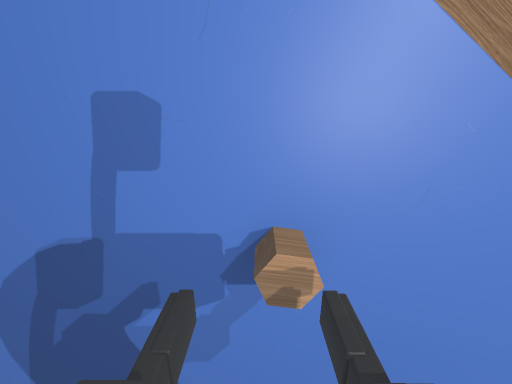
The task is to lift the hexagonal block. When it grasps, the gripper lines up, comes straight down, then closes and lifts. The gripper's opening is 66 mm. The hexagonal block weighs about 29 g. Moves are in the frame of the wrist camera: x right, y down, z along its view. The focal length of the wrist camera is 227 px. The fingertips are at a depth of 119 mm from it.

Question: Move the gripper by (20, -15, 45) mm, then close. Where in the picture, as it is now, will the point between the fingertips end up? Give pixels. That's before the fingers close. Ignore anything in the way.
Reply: (284, 253)

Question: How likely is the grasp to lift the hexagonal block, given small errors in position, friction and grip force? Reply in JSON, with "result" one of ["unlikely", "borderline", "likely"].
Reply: {"result": "likely"}

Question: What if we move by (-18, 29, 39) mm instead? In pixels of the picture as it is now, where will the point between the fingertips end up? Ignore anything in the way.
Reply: (231, 319)

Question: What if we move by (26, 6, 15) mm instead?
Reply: (301, 302)

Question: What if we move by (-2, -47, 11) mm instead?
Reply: (254, 214)

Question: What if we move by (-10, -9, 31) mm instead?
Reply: (242, 269)

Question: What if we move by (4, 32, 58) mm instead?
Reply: (262, 310)

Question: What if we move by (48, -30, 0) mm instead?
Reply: (349, 248)
